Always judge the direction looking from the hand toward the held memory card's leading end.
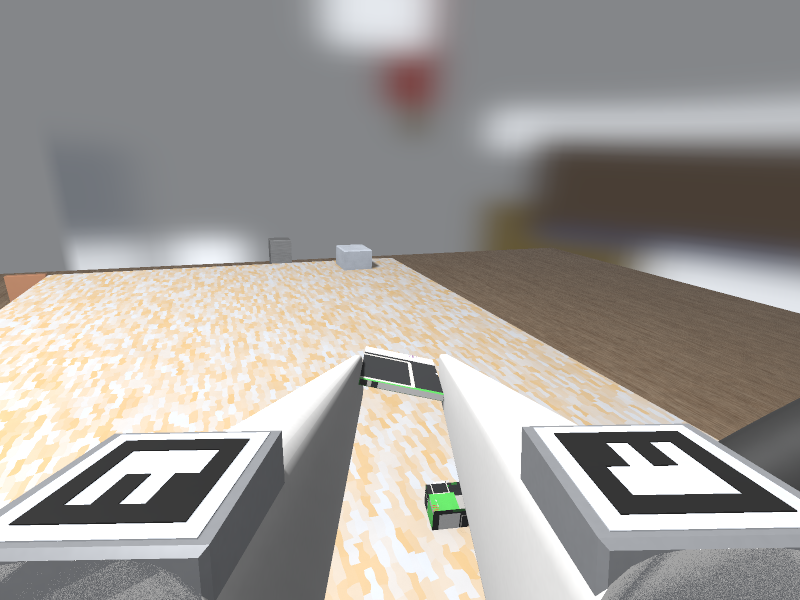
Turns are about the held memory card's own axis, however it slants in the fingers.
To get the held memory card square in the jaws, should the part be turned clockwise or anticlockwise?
anticlockwise
